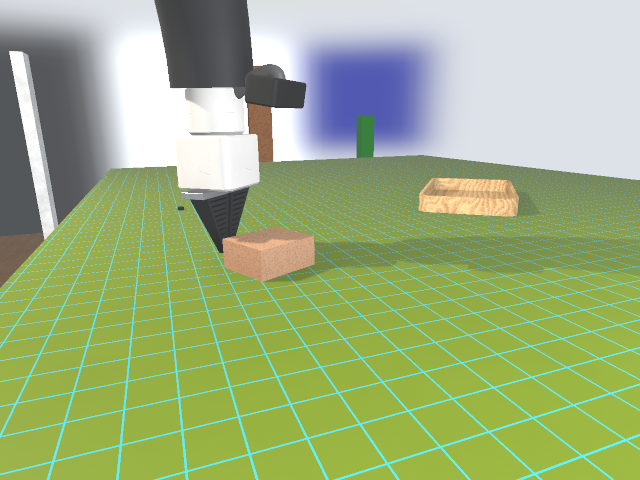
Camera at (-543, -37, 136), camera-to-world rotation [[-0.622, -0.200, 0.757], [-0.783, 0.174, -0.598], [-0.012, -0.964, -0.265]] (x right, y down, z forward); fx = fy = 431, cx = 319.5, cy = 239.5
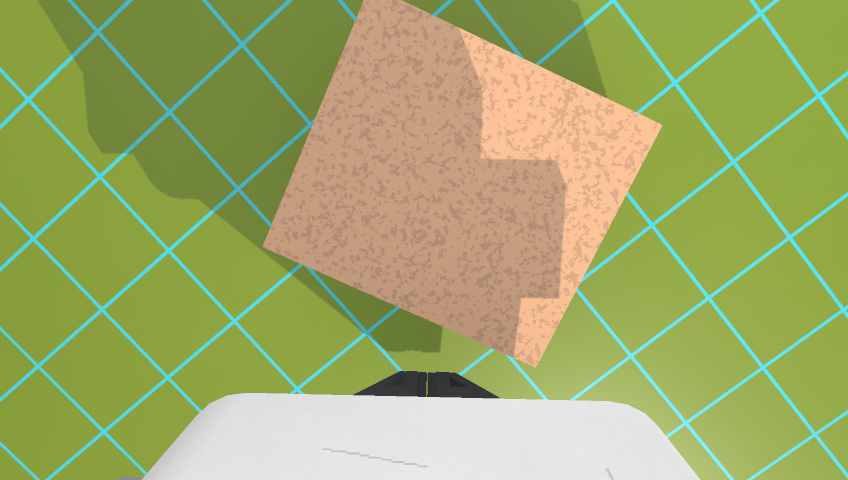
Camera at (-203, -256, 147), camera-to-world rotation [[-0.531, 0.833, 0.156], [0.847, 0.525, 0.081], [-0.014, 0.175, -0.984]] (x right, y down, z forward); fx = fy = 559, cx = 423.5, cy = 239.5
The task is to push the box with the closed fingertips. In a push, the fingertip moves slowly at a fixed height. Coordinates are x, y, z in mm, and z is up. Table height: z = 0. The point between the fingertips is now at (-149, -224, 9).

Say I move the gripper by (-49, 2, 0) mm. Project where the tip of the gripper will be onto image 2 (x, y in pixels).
(538, 232)

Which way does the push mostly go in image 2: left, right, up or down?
up

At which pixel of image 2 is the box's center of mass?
(454, 182)

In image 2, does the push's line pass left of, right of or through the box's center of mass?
Right of it

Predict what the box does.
It slides, and turns counterclockwise by about 35° (seen from above).

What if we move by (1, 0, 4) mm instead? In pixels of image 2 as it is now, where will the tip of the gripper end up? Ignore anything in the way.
(424, 392)

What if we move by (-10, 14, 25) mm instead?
(504, 429)

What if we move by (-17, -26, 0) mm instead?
(377, 277)
